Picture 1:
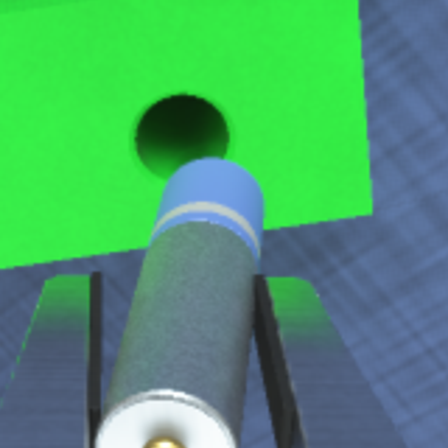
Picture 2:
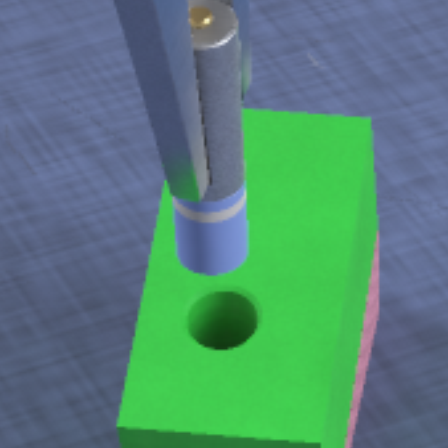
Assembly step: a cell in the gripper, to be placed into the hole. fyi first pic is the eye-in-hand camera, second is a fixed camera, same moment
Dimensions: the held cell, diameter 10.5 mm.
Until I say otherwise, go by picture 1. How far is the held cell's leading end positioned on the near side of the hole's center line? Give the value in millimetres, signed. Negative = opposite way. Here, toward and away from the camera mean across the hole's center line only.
0.5
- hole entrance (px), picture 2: [221, 317]
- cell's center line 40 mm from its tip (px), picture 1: [171, 424]
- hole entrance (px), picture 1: [182, 141]
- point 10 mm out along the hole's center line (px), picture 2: [216, 278]
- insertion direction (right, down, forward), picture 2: [0.01, 0.53, 0.85]
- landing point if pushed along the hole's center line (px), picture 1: [200, 134]
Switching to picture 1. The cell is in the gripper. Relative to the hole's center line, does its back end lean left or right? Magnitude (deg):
left, 9 degrees
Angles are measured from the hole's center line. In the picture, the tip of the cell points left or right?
right
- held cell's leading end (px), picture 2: [212, 251]
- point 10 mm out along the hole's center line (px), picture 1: [187, 175]
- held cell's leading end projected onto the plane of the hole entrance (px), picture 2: [223, 329]
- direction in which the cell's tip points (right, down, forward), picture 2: [-0.02, 0.65, 0.76]
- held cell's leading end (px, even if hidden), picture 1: [213, 205]
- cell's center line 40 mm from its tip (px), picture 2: [200, 43]
